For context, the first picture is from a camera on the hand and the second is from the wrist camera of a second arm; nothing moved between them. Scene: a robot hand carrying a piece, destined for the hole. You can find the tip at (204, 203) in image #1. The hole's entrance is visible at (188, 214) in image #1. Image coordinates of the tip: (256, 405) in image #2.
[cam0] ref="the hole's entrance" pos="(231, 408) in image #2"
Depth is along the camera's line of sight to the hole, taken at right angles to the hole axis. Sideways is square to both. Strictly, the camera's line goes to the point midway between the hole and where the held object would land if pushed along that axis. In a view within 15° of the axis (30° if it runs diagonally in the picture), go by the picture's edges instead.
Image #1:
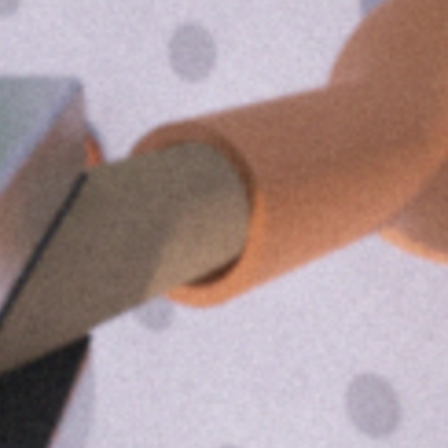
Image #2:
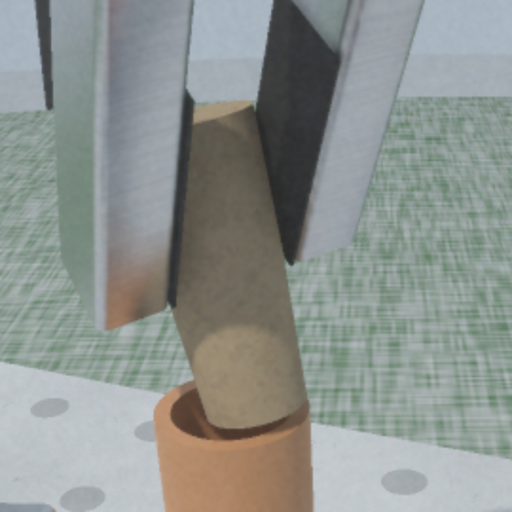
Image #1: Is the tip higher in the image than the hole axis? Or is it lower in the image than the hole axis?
higher
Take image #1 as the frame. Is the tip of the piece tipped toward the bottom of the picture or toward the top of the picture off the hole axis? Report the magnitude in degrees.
1 degree up
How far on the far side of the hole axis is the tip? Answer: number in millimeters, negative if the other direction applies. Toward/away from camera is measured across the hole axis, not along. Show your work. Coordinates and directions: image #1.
Image #1: tip at (204, 203), hole at (188, 214)
Image #2: tip at (256, 405), hole at (231, 408)
Let g be the gap along the axis, d the offset away from image #1's camera, and s the offset downward in image #1
s ≈ -0.7 mm
In image #1 it looks -2.4 mm out along the axis: 0.65 g + 0.76 d = -2.4
In image #2 it looks 4.0 mm across the axis (right is positive): -0.75 d - 0.66 s = 4.0
Solving: g = 1.8 mm, d = -4.7 mm
Answer: -4.7
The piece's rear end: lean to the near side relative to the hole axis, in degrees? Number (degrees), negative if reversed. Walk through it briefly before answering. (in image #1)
If it were straight, the piece would be seen about 40° from end-on
It's seen about 51° from end-on
Its rear end leans 51 - 40 = 11° to the far side, so its tip points to the near side
Answer: -11
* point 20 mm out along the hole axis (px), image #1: (80, 251)
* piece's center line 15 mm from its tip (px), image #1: (110, 237)
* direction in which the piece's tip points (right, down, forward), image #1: [0.64, -0.13, 0.75]
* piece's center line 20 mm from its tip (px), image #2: (226, 283)
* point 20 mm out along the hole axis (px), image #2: (222, 291)
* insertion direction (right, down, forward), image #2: [0.04, 0.89, 0.45]
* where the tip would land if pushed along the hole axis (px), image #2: (257, 414)
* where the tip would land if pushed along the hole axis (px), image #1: (213, 200)
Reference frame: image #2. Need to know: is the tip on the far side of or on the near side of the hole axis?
near side
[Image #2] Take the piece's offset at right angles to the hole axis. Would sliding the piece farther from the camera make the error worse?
No
